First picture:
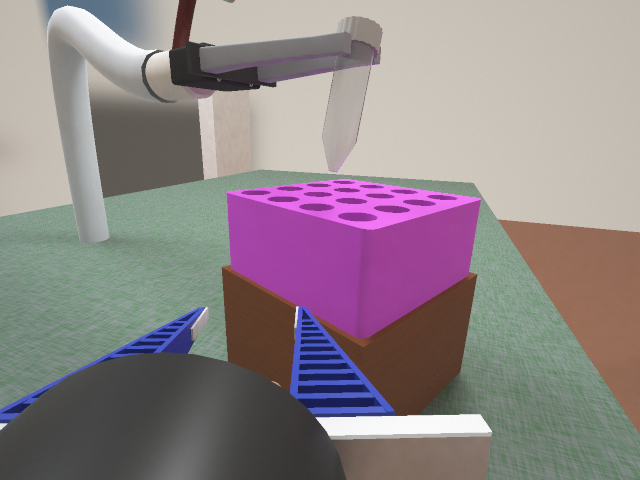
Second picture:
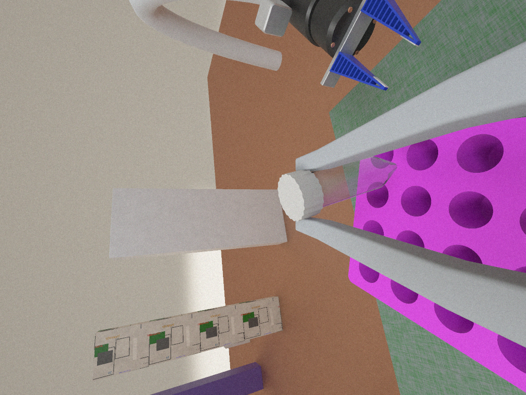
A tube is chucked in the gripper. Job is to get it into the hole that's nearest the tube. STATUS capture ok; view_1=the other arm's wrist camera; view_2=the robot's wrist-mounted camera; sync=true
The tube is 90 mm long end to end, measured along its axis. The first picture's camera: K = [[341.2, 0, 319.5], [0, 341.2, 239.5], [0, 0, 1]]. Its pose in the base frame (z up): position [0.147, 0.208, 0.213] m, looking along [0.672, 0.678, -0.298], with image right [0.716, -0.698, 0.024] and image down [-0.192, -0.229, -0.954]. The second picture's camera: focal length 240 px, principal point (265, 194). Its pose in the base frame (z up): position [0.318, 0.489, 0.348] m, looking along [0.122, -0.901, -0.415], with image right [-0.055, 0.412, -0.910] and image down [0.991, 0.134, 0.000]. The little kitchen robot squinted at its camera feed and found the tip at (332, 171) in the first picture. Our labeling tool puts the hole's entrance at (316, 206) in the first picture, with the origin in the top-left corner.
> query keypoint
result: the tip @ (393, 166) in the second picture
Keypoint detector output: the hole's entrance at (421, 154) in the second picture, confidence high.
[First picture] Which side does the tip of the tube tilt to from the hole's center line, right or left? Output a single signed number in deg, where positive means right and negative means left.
-9

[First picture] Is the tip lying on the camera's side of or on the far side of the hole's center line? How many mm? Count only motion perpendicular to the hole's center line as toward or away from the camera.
4.3 mm to the far side

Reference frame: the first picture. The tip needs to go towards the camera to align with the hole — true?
Yes

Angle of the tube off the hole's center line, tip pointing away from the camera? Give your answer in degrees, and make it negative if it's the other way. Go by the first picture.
-11

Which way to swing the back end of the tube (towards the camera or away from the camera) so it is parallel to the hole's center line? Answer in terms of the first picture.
Towards
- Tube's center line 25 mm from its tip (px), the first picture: (340, 133)
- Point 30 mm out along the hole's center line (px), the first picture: (317, 161)
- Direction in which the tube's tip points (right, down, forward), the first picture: [-0.19, 0.98, 0.11]
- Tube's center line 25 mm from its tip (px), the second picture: (369, 173)
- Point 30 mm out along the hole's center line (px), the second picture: (394, 151)
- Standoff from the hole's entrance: 23.4 mm
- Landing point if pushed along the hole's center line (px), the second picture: (414, 168)
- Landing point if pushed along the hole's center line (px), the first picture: (331, 206)
